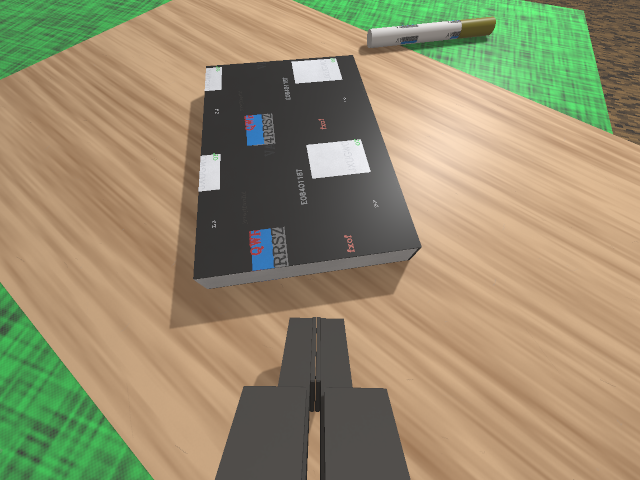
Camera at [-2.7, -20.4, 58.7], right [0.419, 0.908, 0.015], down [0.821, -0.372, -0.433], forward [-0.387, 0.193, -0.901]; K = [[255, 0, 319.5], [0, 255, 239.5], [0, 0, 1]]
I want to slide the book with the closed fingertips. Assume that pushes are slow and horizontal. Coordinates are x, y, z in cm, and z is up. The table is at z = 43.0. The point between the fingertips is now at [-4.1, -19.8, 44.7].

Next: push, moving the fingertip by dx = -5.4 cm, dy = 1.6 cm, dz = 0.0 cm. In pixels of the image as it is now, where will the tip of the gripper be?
[304, 235]

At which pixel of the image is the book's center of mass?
[294, 149]

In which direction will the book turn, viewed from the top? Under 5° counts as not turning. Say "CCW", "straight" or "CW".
straight
